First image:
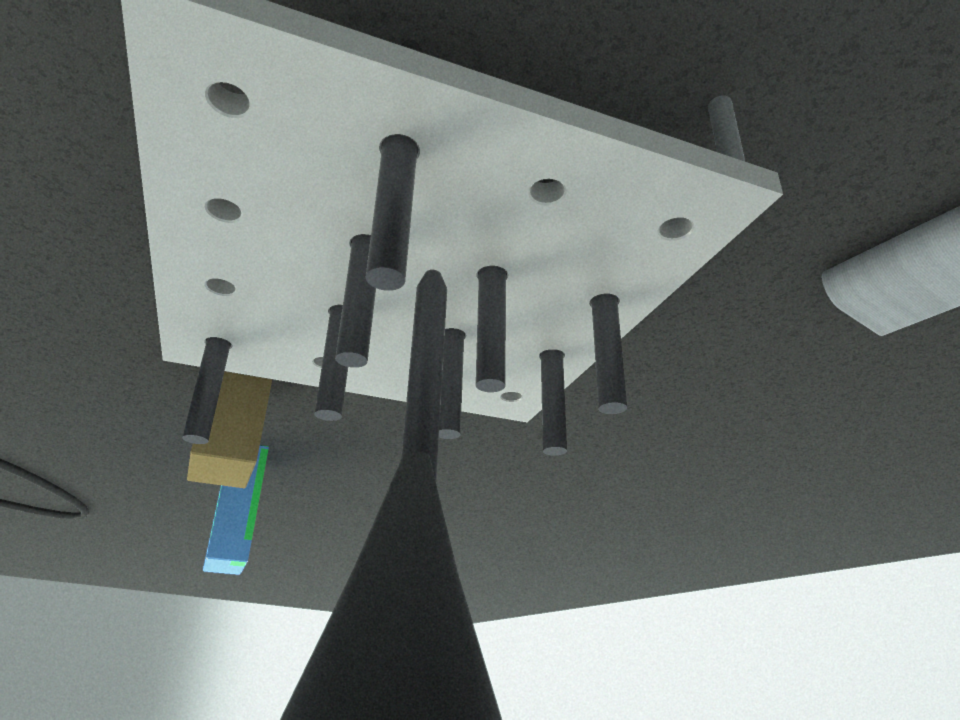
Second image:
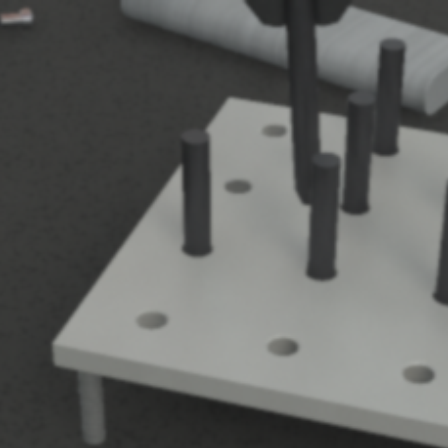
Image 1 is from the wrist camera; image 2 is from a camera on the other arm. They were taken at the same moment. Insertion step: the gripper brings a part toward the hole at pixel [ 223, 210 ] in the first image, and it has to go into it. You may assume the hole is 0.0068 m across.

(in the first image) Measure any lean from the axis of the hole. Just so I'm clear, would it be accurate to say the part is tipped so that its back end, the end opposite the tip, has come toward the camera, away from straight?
Yes
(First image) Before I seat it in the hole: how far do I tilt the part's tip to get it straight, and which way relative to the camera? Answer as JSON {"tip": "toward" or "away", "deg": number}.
{"tip": "toward", "deg": 4}
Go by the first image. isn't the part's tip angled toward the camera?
no
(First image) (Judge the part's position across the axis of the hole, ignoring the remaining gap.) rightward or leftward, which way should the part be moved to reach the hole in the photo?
leftward
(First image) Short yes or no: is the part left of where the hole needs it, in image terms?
No
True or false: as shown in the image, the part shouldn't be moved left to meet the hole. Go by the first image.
False
